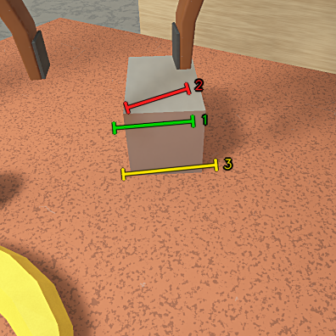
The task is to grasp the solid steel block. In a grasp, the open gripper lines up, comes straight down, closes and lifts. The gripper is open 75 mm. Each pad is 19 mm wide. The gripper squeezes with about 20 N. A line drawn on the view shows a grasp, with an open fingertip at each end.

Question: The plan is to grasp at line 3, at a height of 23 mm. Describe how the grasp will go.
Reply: The fingers miss it, and close on air.
